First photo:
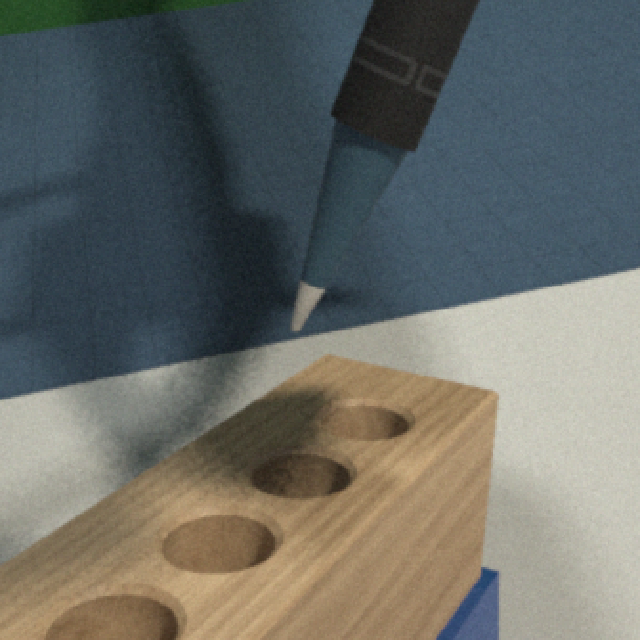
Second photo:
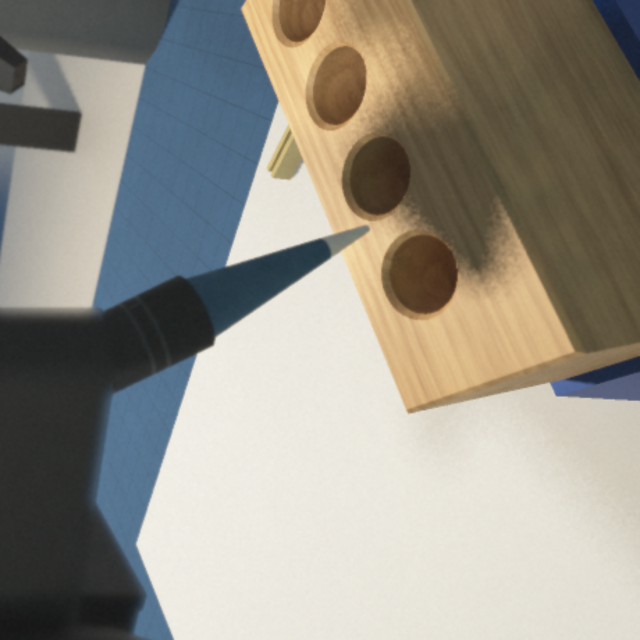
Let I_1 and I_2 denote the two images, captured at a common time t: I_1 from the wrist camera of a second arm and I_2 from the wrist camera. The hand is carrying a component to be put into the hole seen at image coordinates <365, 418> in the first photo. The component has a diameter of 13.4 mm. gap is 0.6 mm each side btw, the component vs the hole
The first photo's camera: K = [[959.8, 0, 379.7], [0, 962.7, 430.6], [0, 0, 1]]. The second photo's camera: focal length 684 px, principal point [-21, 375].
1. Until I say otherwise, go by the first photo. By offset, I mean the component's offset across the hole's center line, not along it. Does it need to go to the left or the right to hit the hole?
right
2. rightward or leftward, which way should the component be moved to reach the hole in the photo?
rightward
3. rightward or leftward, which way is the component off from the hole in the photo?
leftward
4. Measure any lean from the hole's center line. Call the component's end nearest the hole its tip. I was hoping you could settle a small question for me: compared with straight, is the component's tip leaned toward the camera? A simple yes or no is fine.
Yes
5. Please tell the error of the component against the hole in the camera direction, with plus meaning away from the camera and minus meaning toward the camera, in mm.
-1.3 mm
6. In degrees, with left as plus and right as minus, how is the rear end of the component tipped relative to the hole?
-21°
